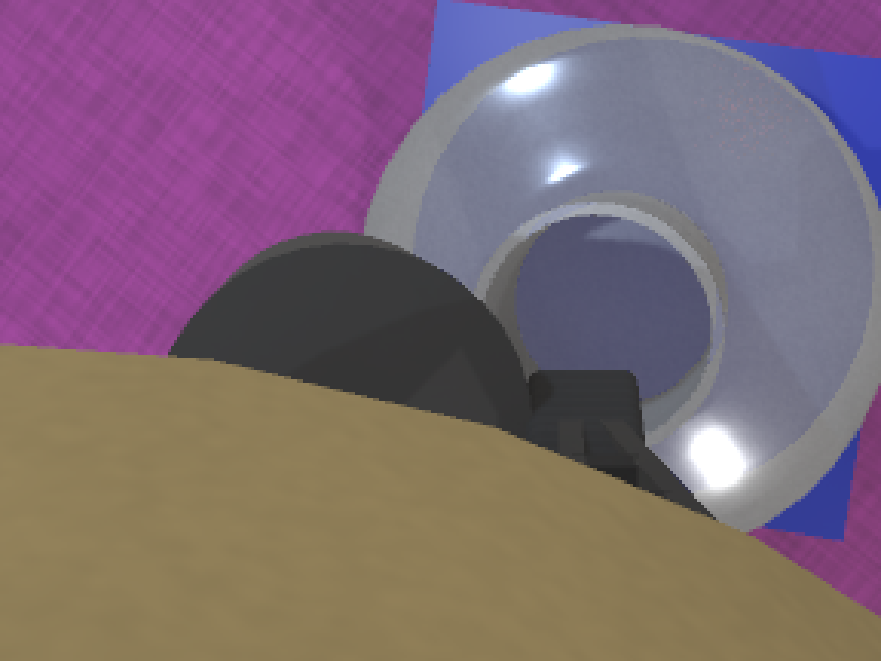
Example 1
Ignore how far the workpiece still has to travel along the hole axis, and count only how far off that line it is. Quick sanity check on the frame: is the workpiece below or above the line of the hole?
Above

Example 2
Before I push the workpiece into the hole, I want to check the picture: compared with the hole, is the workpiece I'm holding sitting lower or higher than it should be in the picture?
higher

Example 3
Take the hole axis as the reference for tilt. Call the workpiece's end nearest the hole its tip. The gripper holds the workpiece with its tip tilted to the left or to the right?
The tip is tilted to the left.

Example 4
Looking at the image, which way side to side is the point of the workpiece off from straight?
Left

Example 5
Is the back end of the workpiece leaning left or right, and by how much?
Right, 15°

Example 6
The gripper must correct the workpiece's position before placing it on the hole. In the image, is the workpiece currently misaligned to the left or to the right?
To the left
